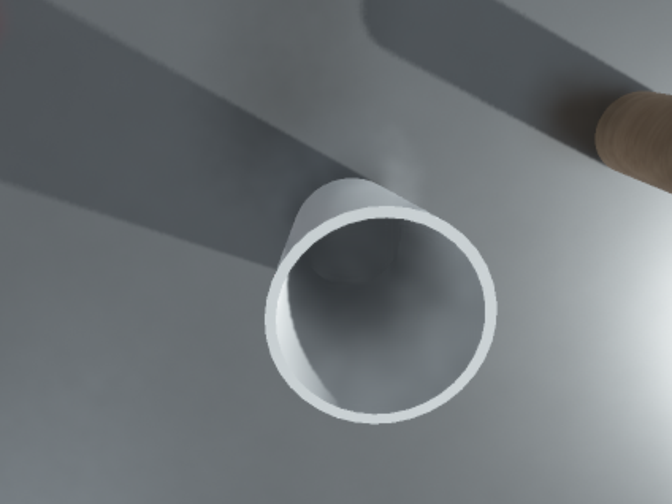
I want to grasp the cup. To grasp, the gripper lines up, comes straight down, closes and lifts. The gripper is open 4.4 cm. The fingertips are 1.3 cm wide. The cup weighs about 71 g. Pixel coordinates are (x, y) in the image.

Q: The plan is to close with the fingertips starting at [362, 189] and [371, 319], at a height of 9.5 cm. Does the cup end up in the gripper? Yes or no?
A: Yes
